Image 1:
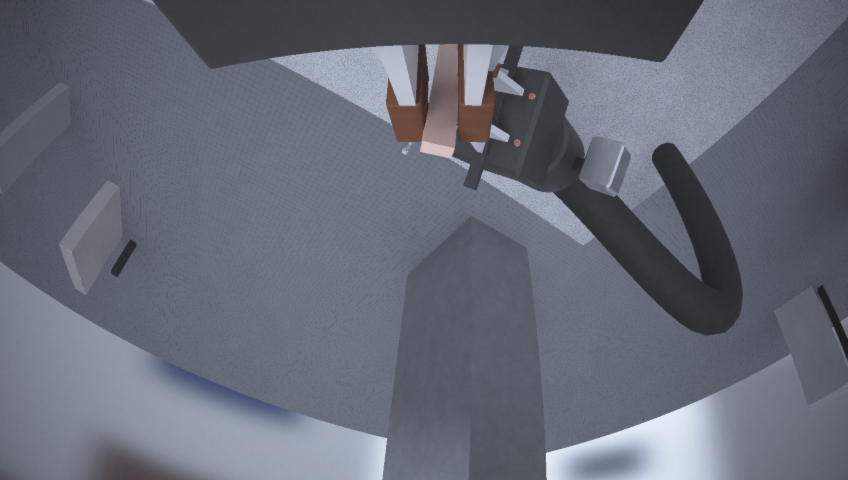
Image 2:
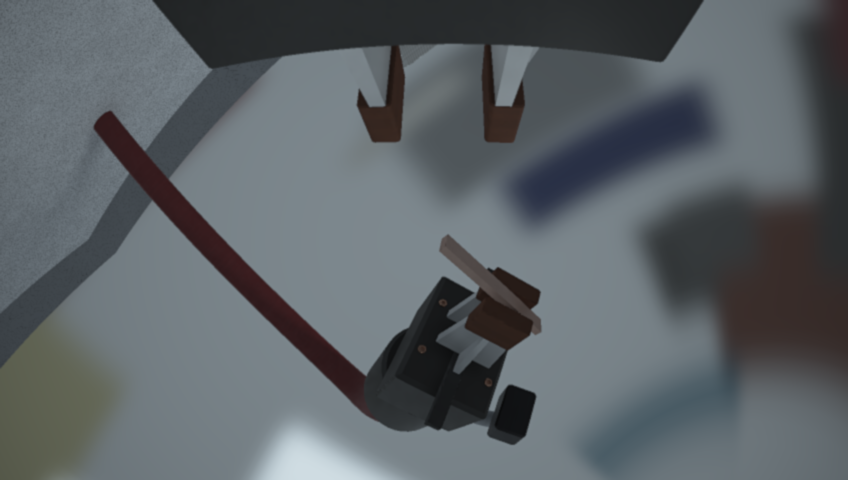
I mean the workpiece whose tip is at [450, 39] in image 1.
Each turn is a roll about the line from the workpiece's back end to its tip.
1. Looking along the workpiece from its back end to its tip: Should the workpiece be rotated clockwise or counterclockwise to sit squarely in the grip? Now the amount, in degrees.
Counterclockwise, 14°
